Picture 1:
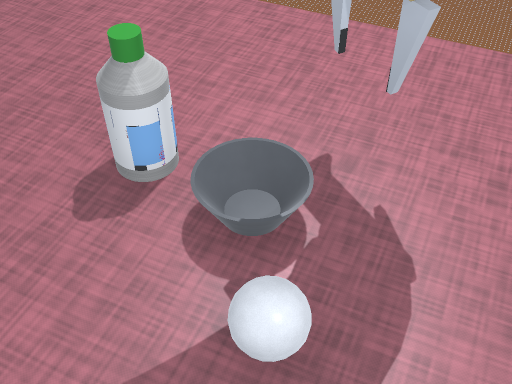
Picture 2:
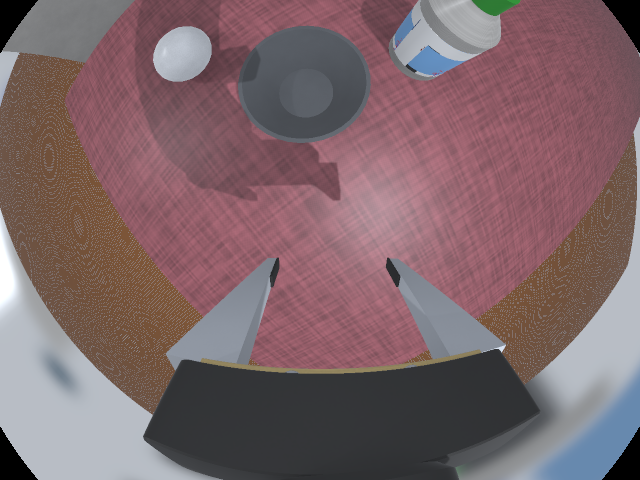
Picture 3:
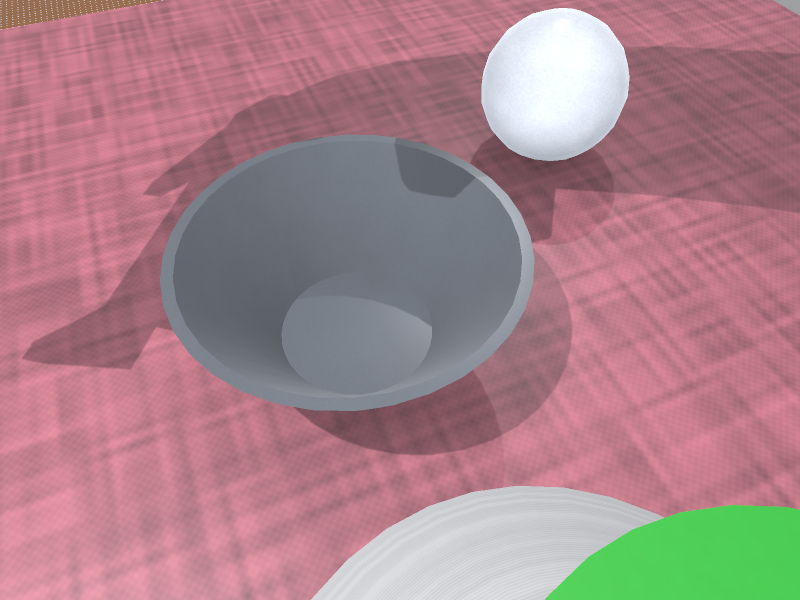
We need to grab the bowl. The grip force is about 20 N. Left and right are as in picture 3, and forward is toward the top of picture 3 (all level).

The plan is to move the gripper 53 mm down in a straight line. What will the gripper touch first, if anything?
Nothing
